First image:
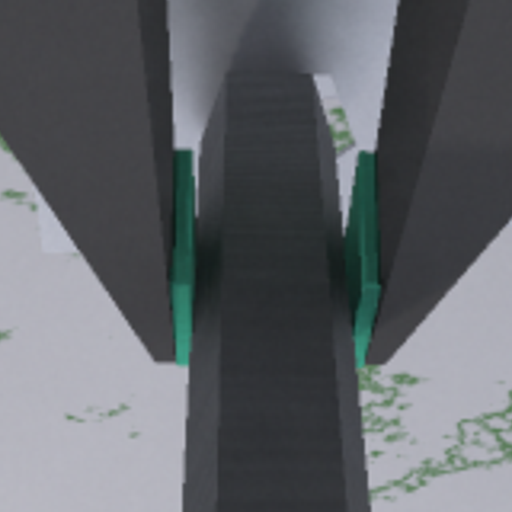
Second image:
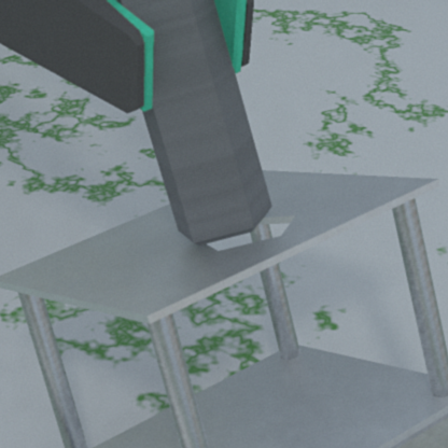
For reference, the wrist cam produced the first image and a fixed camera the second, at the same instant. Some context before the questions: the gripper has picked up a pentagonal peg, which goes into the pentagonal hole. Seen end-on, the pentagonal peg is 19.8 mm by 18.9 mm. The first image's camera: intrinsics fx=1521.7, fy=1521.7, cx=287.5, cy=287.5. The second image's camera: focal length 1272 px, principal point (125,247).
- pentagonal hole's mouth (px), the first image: (288,129)
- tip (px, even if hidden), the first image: (267,120)
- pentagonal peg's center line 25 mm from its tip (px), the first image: (270,211)
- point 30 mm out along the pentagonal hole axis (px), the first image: (302,239)
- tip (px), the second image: (226,228)
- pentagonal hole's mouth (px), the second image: (247,231)
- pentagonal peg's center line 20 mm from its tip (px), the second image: (198,134)
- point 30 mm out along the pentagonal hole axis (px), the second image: (211,88)
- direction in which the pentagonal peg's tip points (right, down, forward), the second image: [0.29, 0.92, 0.27]
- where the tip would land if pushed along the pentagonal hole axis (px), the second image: (228,236)
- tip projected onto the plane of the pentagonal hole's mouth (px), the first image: (267,115)

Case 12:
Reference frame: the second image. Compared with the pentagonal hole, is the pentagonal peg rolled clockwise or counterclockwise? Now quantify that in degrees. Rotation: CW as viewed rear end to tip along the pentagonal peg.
3 deg clockwise

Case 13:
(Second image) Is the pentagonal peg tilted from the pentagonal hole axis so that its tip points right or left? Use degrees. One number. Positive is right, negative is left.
2

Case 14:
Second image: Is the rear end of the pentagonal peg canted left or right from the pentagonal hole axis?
left

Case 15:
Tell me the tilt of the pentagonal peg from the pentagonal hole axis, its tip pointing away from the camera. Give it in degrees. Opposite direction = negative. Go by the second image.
1
